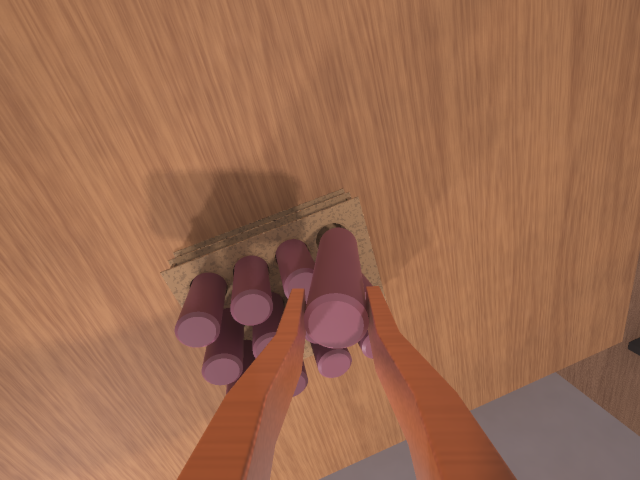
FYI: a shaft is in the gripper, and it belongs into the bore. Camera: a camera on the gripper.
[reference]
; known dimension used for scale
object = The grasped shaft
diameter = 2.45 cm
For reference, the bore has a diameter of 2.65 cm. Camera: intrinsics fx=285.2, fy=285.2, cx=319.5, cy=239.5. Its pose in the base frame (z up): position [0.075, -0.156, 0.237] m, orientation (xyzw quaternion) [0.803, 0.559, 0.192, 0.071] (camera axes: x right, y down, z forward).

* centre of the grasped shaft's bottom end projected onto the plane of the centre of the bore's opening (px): [326, 231]
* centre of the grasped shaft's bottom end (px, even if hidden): [338, 244]
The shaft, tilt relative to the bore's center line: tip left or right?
right
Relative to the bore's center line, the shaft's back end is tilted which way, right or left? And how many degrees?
17° left
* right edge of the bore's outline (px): [349, 238]
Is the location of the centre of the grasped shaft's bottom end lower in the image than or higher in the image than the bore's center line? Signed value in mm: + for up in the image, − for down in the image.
8
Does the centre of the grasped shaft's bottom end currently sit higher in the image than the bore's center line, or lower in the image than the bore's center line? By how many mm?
8 mm higher
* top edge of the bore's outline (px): [333, 223]
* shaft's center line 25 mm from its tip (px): [337, 259]
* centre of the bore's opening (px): [333, 240]
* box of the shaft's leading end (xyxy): [322, 229, 353, 258]
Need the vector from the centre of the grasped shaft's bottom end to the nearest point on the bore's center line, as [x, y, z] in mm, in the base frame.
[8.8, 2.4, 0.0]
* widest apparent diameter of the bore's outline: 34 px
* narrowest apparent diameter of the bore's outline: 31 px
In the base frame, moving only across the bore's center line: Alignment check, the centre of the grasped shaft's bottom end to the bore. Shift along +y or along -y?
+y
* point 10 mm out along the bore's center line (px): [336, 244]
